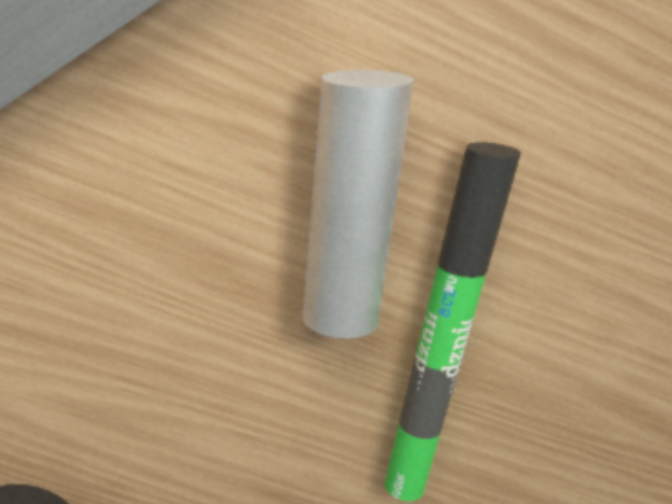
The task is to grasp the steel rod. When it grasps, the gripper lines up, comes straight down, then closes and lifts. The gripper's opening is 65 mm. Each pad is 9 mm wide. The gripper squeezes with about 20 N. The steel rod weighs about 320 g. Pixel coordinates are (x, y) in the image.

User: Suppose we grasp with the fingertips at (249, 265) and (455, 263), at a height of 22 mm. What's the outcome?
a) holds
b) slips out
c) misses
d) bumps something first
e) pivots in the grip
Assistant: b
